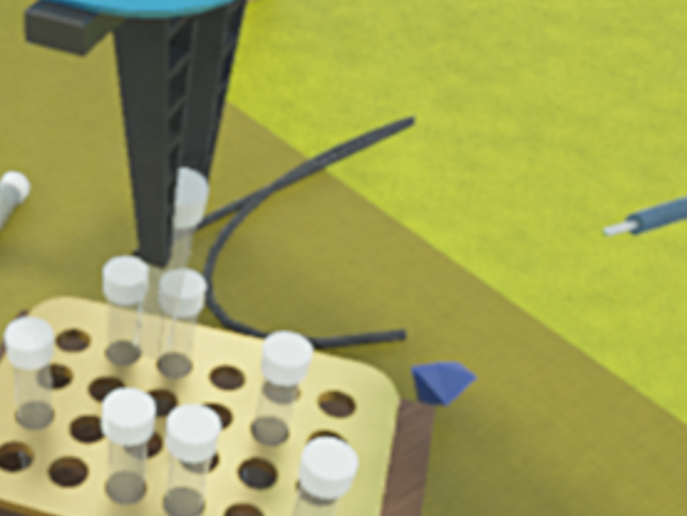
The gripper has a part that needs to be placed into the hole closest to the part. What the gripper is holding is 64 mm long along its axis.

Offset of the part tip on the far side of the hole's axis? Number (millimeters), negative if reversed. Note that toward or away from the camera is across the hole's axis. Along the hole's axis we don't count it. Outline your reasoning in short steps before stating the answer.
Lower end at [151, 345], hole at [159, 402]
Gap along the axis ≈ 22.7 mm
Pushed straight in, it lands at [148, 395]
Its miss has a component of 6.1 px to the far side
Scale that way ≈ 2.27 px/mm
Offset = 6.1 / 2.27 = 2.7 mm
Answer: 2.7
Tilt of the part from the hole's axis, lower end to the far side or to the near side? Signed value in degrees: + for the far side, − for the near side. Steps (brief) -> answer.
If it were straight, the part would be seen about 46° from end-on
It's seen about 39° from end-on
Its tail end leans 46 - 39 = 7° to the near side, so its lower end points to the far side
Answer: 7
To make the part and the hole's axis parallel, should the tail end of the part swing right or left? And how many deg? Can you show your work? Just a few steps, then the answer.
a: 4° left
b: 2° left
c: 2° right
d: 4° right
Lower end at [151, 345]
50 mm back along its center line: [173, 226]
If it were straight, that would be at [160, 210]
The difference has a component of 14.1 px right
At about 3.79 px/mm, that's 14.1 / 3.79 = 3.7 mm
Its tail end leans asin(3.7 / 50) = 4° that way, so its lower end points left
Answer: a
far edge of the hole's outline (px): [160, 388]
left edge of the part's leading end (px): [135, 343]
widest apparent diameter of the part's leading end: 32 px
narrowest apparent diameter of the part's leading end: 25 px
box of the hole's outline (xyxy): [139, 388, 179, 417]
